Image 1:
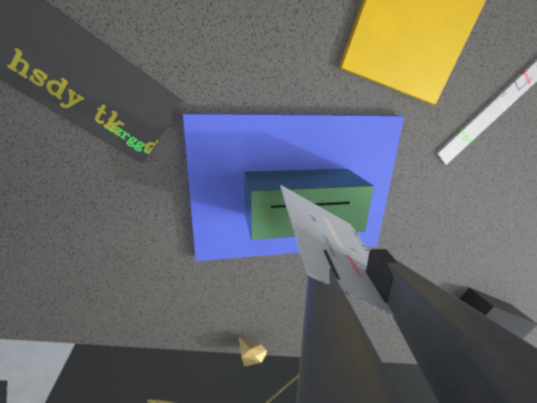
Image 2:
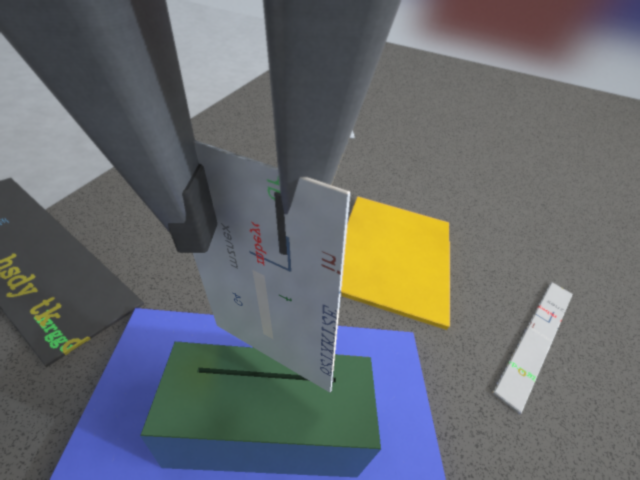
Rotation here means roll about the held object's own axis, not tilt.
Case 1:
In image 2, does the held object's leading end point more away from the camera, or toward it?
away

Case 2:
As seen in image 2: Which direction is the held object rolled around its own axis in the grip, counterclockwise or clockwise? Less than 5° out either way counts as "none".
clockwise
